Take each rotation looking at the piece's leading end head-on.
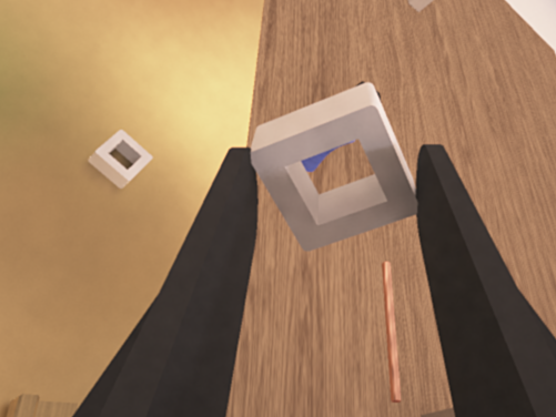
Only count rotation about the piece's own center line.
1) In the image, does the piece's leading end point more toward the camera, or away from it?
away
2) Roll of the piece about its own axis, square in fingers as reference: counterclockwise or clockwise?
clockwise
